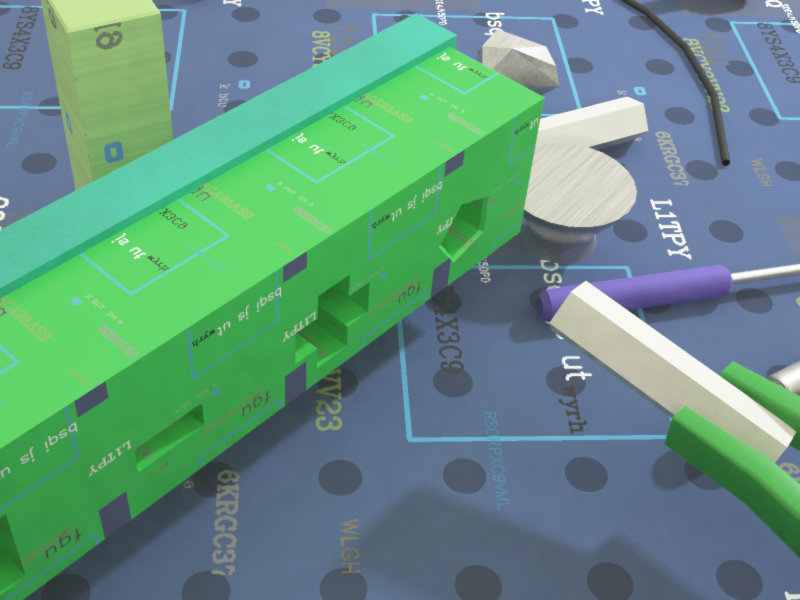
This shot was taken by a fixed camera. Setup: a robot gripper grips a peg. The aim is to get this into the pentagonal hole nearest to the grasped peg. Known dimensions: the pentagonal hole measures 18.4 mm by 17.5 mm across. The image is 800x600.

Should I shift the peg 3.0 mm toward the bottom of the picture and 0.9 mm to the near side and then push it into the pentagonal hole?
Not yet. That move goes the wrong way. Swing the peg's rear end 3° toward the top of the picture and 10° to the near side, pivoting on its leading end. Move the peg 3.0 mm toward the top of the picture and 0.9 mm to the near side. Then slide it straight in.
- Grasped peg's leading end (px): (566, 306)
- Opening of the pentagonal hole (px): (465, 228)
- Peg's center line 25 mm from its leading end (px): (646, 364)
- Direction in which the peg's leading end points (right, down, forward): [-0.76, -0.58, 0.28]
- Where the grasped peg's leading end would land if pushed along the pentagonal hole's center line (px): (460, 238)
